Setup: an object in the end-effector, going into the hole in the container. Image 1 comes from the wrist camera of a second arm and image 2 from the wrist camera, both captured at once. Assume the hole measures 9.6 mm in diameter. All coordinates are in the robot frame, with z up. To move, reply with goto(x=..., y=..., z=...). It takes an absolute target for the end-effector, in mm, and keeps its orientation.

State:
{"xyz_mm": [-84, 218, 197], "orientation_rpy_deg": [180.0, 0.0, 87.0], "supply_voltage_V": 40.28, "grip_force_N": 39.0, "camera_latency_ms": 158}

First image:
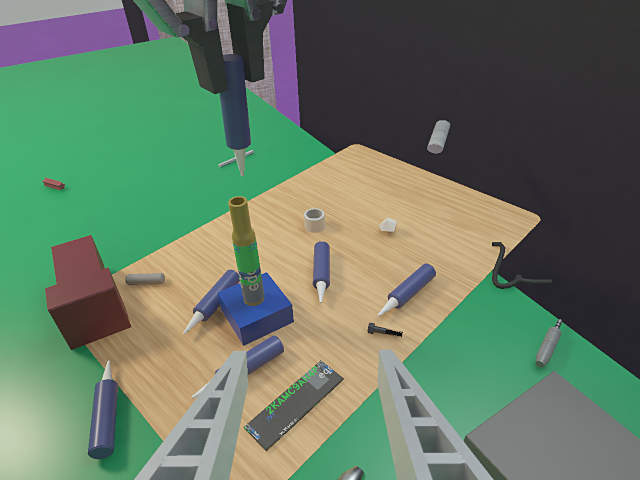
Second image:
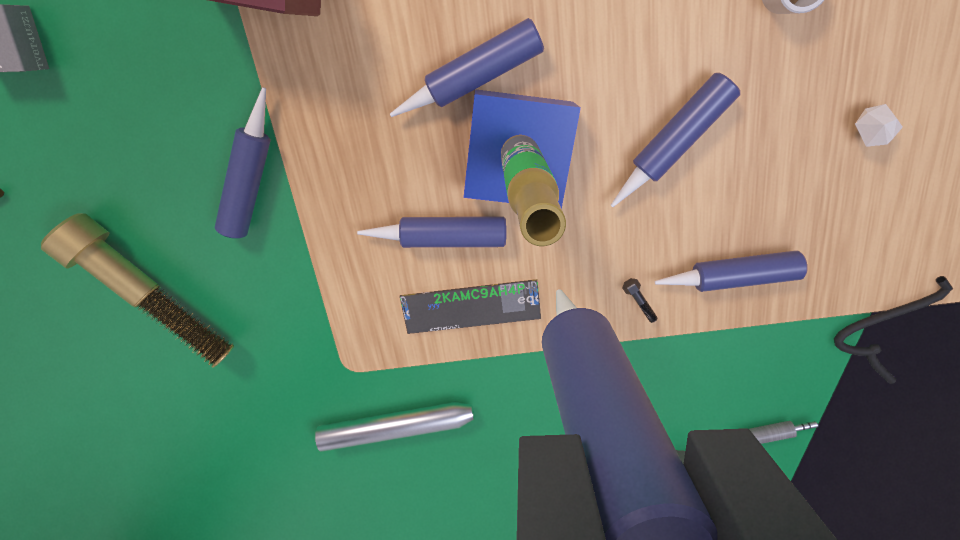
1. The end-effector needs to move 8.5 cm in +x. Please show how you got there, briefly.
Now at [-84, 218, 197]
Move by [85, 0, 0]
x: -84 + 85 = 1
y: 218 + 0 = 218
z: 197 + 0 = 197
=> goto(x=1, y=218, z=197)
